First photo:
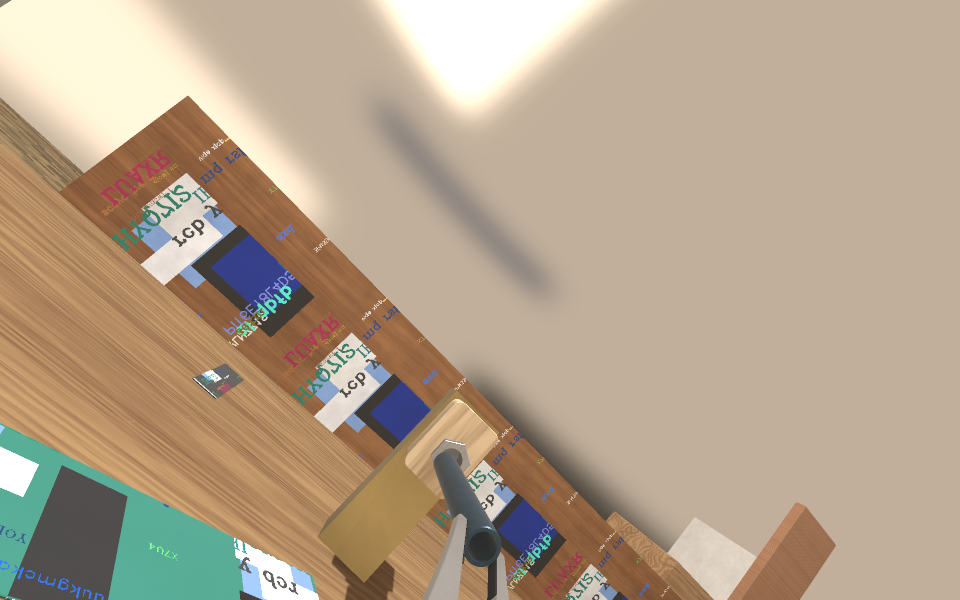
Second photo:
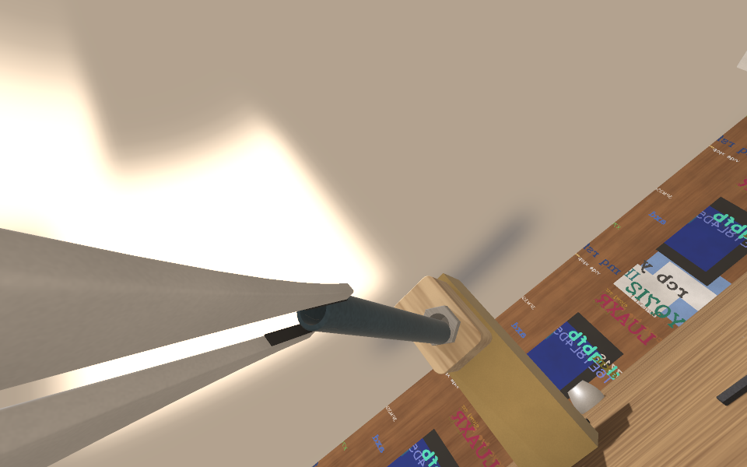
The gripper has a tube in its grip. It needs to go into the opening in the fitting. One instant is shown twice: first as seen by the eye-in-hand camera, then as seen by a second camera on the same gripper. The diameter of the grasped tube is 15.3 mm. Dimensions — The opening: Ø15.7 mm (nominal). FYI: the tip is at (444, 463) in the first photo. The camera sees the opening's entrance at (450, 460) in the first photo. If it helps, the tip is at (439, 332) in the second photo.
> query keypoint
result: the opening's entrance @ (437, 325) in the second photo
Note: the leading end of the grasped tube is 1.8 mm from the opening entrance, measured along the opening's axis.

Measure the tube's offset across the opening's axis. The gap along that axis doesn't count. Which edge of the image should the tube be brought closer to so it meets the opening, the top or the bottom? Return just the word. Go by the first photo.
top
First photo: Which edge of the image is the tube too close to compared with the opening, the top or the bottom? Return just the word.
bottom
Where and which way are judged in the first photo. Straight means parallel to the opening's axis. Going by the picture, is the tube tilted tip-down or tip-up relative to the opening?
tip-up
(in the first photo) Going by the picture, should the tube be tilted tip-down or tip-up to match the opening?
tip-down
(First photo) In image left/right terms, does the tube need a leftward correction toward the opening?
No
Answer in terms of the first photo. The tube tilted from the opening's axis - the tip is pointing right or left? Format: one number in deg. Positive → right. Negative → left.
-2.4
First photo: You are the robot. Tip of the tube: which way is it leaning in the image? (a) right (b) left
b
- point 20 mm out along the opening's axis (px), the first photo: (453, 466)
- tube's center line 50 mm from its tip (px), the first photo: (454, 485)
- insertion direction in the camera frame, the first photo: [-0.14, 0.14, 0.98]
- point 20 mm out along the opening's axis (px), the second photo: (425, 324)
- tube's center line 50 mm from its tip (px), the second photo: (408, 326)
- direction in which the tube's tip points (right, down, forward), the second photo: [0.48, 0.29, 0.83]
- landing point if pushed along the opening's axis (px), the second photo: (440, 332)
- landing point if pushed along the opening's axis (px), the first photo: (444, 463)
